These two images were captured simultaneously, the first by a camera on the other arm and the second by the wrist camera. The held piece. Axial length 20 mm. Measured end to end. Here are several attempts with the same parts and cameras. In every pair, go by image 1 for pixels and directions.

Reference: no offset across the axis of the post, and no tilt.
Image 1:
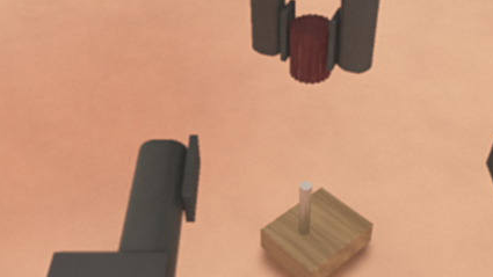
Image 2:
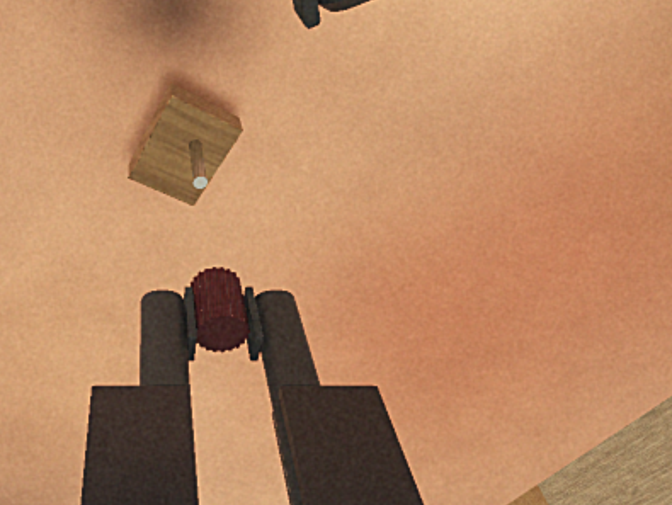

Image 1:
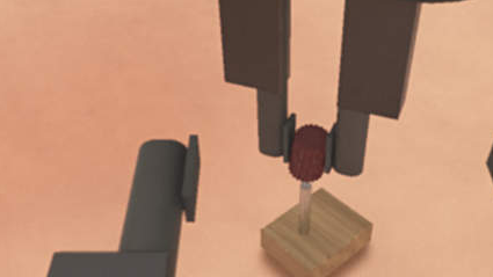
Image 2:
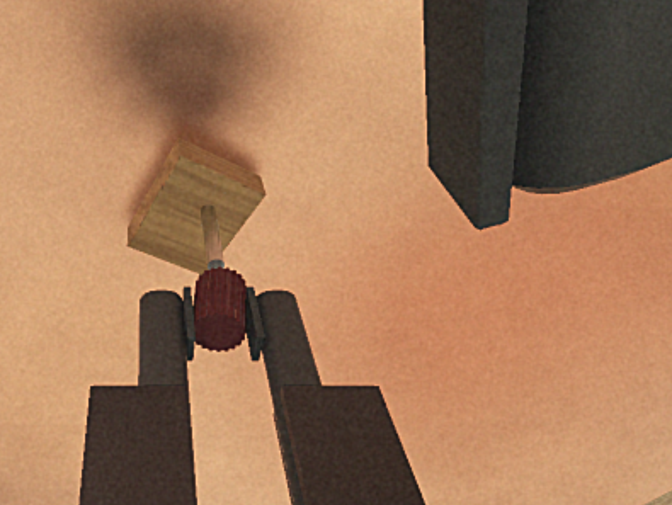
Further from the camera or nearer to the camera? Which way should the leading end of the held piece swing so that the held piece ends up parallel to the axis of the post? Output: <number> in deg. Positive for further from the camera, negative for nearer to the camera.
-4
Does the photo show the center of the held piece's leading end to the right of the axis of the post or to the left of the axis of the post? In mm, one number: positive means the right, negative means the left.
-0.3
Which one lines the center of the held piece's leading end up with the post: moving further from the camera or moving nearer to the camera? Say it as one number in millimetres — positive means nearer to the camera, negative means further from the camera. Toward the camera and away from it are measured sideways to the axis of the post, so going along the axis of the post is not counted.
+1.5
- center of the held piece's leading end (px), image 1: [305, 169]
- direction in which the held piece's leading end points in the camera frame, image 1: [-0.10, 0.68, 0.73]
